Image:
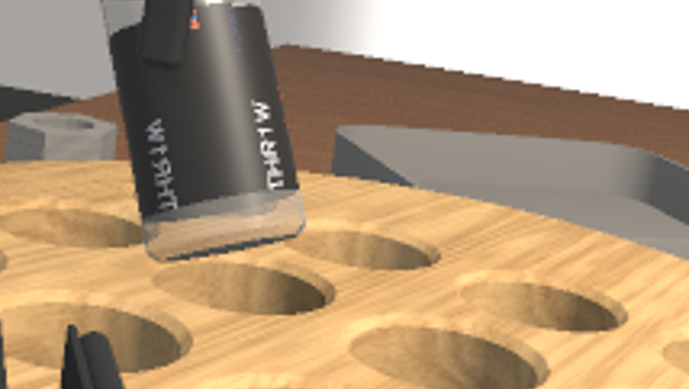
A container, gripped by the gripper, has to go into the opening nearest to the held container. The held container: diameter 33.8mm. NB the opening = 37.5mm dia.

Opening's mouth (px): (240, 280)
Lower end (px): (228, 249)
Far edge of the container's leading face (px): (235, 251)
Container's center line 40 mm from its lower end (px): (192, 63)
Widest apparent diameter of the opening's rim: 174 px
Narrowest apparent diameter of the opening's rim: 54 px
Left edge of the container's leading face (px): (158, 262)
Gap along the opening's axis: 7.9 mm
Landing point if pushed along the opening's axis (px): (223, 285)
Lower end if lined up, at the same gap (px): (245, 244)

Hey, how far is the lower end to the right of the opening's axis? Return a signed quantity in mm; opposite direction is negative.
-3.5

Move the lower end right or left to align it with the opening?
Right

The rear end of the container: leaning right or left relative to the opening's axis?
Left

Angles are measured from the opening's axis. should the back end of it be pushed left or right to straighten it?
right

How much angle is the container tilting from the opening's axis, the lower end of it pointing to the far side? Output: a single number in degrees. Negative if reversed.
-19.8

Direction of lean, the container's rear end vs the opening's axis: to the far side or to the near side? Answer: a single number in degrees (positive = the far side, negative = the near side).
19.8

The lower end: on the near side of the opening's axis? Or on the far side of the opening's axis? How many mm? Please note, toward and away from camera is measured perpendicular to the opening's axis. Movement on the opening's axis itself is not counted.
Can't tell exactly from this view: somewhere between 9.0 mm to the near side and 1.0 mm to the far side. A closer look or another angle would help.
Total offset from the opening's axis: 5.8 mm
